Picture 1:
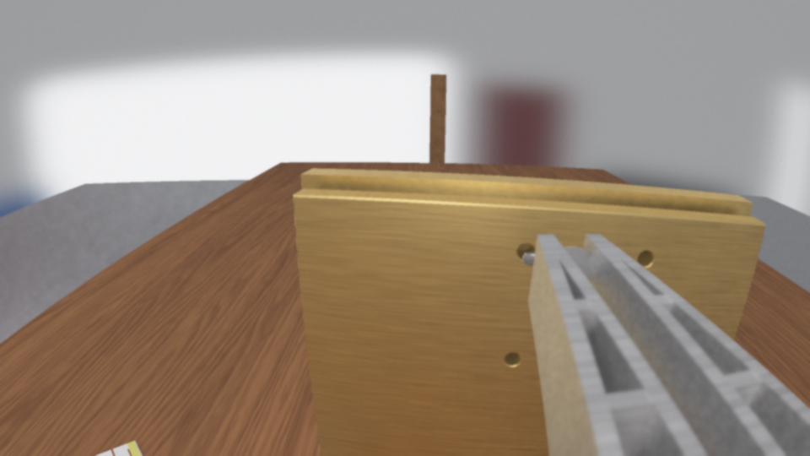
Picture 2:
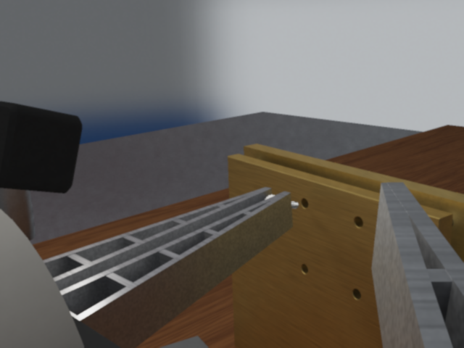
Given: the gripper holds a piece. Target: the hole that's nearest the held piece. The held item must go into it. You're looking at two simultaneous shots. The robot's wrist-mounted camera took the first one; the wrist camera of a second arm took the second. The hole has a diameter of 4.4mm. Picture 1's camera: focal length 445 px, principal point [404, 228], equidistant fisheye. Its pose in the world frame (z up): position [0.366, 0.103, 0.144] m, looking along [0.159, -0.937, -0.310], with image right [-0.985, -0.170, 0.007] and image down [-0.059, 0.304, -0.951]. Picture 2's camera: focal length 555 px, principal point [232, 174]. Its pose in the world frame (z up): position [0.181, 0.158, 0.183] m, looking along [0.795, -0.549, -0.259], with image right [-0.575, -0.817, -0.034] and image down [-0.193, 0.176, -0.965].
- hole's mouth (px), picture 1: [526, 252]
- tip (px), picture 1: [528, 258]
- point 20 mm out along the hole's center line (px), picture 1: [534, 287]
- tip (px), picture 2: [295, 205]
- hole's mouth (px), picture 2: [304, 203]
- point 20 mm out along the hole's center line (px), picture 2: [268, 213]
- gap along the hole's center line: 5.1 mm
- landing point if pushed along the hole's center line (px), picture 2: [304, 202]
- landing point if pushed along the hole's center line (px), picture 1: [526, 251]
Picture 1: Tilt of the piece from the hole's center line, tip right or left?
left
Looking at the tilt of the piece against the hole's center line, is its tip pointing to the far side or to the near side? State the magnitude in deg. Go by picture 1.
12° to the far side
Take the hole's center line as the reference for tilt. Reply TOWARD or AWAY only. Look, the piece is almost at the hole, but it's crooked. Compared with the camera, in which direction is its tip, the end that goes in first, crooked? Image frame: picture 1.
AWAY
